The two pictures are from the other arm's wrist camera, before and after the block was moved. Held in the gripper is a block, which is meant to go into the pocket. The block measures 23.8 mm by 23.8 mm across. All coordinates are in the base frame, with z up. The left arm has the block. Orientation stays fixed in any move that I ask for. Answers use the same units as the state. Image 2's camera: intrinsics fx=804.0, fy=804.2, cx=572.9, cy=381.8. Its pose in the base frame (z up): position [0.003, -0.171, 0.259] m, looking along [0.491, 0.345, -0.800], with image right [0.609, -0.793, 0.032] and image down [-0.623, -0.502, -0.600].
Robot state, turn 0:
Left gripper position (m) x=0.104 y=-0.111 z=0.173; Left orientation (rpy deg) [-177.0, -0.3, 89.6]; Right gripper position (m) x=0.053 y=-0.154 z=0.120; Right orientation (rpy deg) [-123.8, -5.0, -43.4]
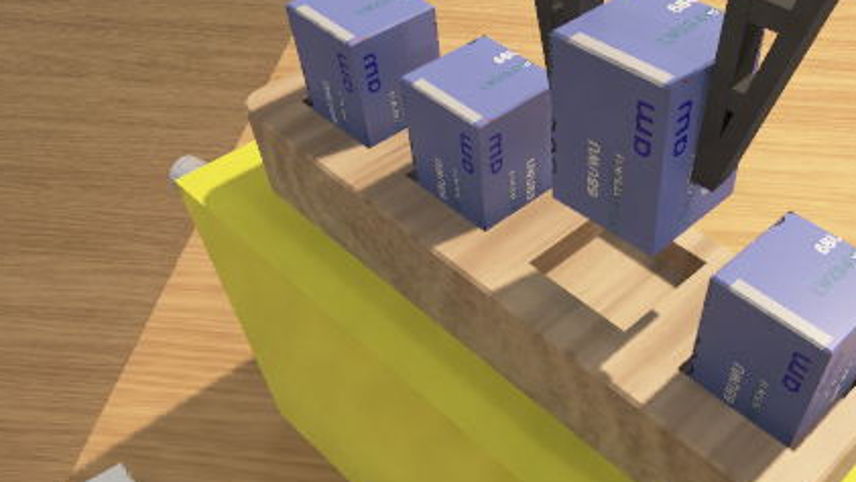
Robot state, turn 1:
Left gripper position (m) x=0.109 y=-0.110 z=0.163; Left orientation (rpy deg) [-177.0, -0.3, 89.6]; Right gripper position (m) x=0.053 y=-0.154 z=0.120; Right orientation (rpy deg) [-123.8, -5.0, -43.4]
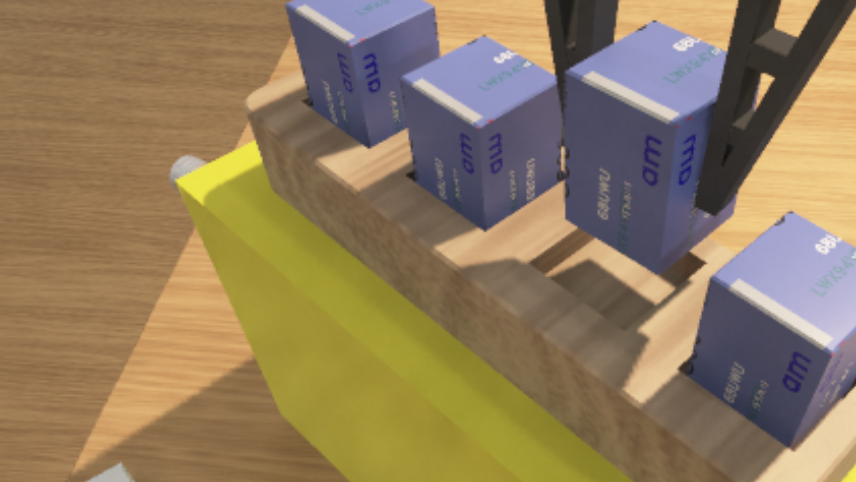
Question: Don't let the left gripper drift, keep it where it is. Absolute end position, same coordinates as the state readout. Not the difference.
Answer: x=0.109 y=-0.110 z=0.163
